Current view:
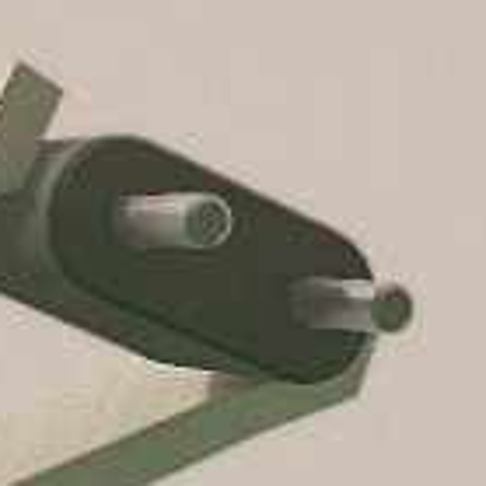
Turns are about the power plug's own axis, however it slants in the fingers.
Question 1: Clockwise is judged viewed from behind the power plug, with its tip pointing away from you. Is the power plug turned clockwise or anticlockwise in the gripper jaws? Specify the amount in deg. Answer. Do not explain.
Clockwise, 8°
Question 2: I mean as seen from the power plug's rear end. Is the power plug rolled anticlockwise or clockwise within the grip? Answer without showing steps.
Clockwise
